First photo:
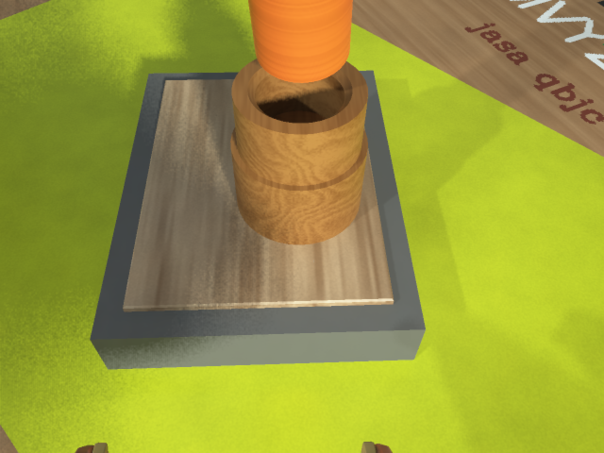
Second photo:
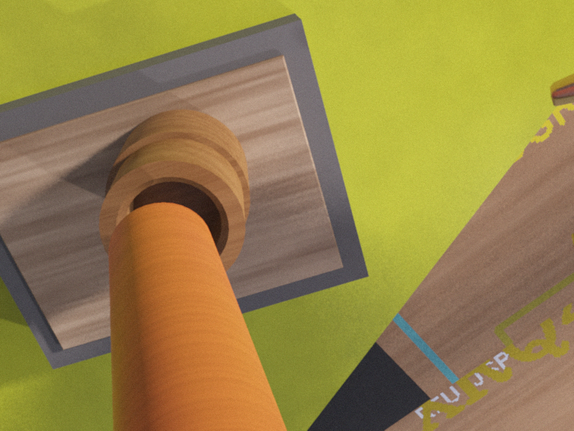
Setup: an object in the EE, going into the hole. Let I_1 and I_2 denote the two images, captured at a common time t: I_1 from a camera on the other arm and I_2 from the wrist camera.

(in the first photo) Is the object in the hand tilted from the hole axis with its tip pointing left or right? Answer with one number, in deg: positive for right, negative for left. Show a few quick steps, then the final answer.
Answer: Tip at (302, 47)
10 mm back along its center line: (301, 17)
If it were straight, that would be at (303, 12)
The difference has a component of 1.7 px left
At about 3.92 px/mm, that's 1.7 / 3.92 = 0.4 mm
Its tail end leans asin(0.4 / 10) = 2° that way, so its tip points right
Answer: 2
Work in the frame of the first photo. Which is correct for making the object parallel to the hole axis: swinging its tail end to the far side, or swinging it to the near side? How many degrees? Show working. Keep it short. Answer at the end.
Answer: Tip at (302, 47)
10 mm back along its center line: (301, 17)
If it were straight, that would be at (303, 12)
The difference has a component of 3.8 px to the near side
At about 2.1 px/mm, that's 3.8 / 2.1 = 1.8 mm
Its tail end leans asin(1.8 / 10) = 10° that way, so its tip points to the far side
Answer: 10° to the far side
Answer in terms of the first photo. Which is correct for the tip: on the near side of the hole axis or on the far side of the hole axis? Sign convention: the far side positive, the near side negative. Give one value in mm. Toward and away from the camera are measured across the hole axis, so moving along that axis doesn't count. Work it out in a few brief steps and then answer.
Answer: The first photo: tip at (302, 47), hole at (300, 88)
The second photo: tip at (161, 250), hole at (173, 229)
Let g be the gap along the axis, d the offset away from the first photo's camera, and s the offset to the right in the first photo
s ≈ 0.5 mm
In the first photo it looks 10.9 mm out along the axis: 0.8 g + 0.6 d = 10.9
In the second photo it looks -1.8 mm across the axis (right is positive): -0.89 d - 0.45 s = -1.8
Solving: g = 12.3 mm, d = 1.8 mm
Answer: 1.8
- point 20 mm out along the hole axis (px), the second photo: (166, 264)
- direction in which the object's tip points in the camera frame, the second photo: [-0.27, -0.38, 0.88]
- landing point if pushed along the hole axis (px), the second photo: (166, 228)
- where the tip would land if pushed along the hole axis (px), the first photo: (301, 84)
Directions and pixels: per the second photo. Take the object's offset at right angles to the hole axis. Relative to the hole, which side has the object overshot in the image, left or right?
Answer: Left
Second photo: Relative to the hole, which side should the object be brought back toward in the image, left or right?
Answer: Right
